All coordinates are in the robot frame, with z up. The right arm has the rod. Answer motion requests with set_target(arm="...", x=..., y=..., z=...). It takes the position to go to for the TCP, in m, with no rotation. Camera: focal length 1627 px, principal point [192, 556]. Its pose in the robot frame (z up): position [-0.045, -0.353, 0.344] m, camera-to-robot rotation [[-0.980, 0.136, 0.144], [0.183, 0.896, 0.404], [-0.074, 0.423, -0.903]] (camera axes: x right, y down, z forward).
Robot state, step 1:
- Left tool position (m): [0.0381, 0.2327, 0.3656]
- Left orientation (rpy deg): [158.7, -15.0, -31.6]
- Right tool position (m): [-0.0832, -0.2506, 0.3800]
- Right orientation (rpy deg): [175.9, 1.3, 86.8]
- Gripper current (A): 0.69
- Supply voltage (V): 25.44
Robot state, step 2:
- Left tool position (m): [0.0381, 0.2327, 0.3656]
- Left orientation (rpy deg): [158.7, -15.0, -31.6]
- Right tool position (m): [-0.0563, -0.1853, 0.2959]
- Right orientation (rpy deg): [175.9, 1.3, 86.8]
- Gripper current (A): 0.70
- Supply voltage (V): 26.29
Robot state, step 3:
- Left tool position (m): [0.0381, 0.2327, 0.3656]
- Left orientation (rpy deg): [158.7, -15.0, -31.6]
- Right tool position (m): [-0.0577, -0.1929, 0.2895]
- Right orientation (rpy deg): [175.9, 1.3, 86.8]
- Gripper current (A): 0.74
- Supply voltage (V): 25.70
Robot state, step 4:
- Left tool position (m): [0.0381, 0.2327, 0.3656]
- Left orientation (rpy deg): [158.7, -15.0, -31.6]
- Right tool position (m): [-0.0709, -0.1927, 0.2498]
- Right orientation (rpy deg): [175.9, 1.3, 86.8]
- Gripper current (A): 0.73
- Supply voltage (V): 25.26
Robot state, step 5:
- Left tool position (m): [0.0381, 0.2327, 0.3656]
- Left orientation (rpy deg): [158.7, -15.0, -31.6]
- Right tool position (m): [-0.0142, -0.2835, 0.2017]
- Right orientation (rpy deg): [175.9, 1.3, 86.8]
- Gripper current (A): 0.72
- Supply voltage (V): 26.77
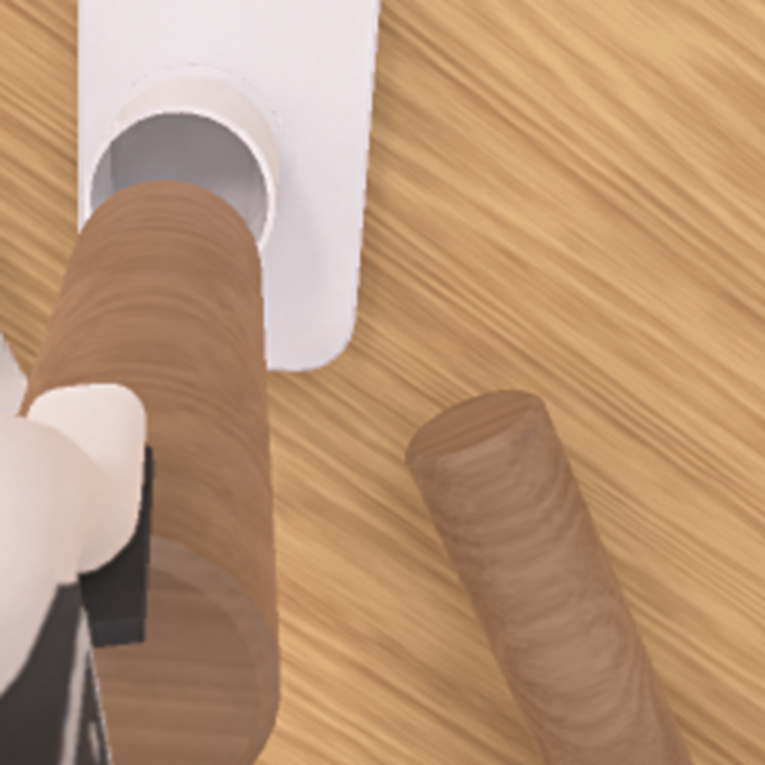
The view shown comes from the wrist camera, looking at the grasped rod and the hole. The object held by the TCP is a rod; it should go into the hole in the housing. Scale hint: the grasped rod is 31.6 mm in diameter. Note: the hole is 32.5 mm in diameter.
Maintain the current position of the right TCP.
set_target(arm="right", x=-0.0142, y=-0.2835, z=0.2017)

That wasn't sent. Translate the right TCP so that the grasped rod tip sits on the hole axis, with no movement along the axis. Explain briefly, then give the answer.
Now at [-0.0142, -0.2835, 0.2017]
Move by [-0.0005, -0.0047, 0.0000]
x: -0.0142 - 0.0005 = -0.0147
y: -0.2835 - 0.0047 = -0.2882
z: 0.2017 + 0.0000 = 0.2017
Answer: set_target(arm="right", x=-0.0147, y=-0.2882, z=0.2017)
